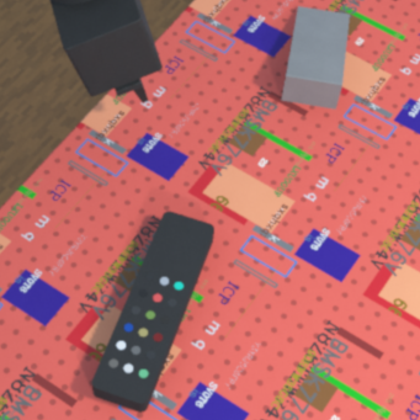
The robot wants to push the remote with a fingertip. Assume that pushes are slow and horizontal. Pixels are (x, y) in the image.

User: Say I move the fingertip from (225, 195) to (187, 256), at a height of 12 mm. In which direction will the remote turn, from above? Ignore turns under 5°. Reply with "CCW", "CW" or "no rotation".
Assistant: no rotation
